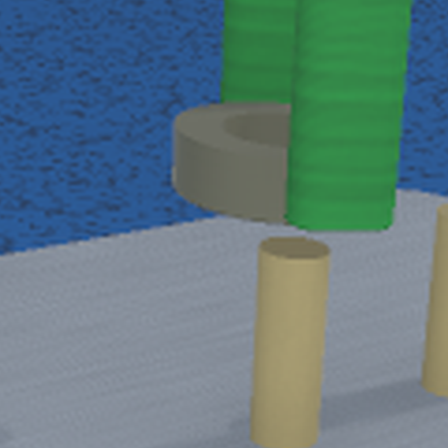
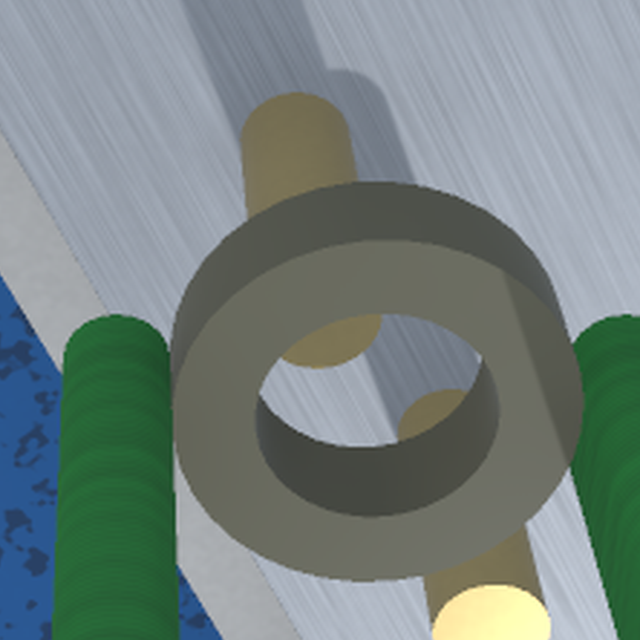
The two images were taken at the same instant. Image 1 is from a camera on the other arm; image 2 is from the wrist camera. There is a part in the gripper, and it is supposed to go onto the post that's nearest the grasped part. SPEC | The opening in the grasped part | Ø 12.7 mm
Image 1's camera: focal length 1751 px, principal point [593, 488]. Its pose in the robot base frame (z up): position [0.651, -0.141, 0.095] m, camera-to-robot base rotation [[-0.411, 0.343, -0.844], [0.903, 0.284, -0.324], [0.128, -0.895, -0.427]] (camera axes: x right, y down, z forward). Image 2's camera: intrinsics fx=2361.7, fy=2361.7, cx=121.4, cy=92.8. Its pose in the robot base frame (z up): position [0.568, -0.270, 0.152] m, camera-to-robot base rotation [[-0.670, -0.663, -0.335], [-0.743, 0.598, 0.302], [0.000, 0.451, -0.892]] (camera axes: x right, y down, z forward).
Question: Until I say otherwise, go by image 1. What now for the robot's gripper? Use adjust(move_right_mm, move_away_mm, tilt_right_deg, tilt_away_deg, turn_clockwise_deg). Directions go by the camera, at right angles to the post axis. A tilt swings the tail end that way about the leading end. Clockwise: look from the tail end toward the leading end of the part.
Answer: adjust(1.5, -1.8, 0, 0, 0)
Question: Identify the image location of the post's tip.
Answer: [294, 247]
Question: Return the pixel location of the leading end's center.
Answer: [283, 192]
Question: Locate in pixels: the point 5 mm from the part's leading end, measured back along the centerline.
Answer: [285, 143]
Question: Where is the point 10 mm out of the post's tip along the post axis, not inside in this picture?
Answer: [300, 150]
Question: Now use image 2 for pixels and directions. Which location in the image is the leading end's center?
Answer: [366, 350]
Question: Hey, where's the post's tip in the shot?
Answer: [319, 315]
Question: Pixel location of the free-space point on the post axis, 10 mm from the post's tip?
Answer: [333, 417]
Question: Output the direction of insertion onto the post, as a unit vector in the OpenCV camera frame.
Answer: [0.00, -0.45, 0.89]
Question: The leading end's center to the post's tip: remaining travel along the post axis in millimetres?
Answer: 5 mm
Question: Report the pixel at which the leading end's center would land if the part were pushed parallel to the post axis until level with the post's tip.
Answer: [357, 301]
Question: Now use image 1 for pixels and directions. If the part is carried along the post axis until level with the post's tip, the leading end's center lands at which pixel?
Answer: [280, 240]
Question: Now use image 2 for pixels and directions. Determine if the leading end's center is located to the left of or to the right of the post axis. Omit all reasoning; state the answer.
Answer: right
